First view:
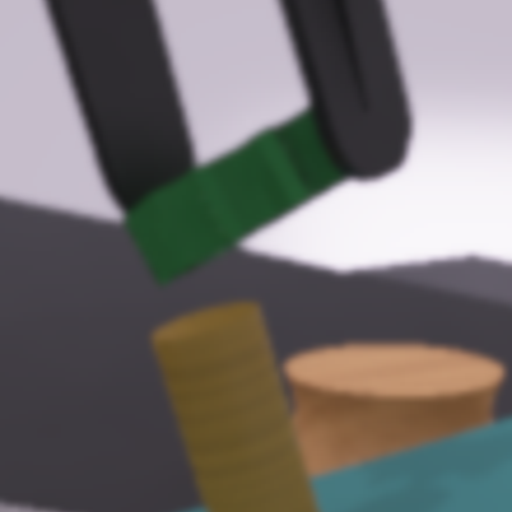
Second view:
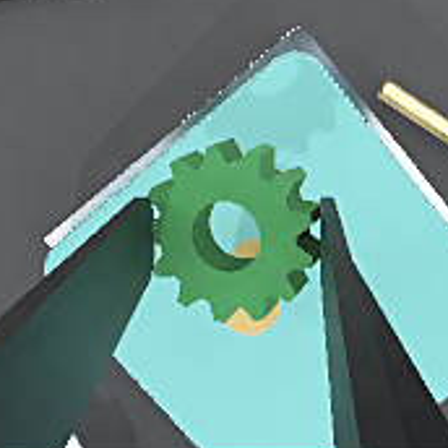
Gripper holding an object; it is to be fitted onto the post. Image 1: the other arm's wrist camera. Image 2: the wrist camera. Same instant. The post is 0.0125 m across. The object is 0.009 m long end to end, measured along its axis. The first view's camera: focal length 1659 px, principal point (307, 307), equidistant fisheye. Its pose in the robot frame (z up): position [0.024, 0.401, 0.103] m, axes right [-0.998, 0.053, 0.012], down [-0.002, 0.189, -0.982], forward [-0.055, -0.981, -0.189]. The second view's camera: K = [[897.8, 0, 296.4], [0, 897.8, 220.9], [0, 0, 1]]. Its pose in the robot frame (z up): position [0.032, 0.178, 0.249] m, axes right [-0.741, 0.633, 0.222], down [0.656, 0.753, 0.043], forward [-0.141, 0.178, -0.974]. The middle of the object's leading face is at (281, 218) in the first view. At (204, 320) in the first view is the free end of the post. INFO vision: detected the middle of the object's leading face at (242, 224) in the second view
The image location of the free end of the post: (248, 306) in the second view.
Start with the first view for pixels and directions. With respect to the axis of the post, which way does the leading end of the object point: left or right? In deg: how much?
right, 13°
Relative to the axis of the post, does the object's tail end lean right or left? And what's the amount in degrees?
left, 13°
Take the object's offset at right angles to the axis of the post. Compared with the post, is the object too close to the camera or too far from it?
Too far
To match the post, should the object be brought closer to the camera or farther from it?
Closer
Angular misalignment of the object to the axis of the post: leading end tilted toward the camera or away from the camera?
toward
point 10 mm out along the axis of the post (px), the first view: (178, 236)
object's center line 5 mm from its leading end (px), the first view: (261, 181)
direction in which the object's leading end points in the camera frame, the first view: [0.49, 0.87, 0.03]
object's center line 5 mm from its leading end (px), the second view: (233, 231)
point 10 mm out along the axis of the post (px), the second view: (246, 323)
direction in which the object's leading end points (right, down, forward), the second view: [0.28, -0.24, 0.93]
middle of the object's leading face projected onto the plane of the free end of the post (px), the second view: (244, 217)
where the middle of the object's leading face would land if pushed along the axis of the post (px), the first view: (296, 269)
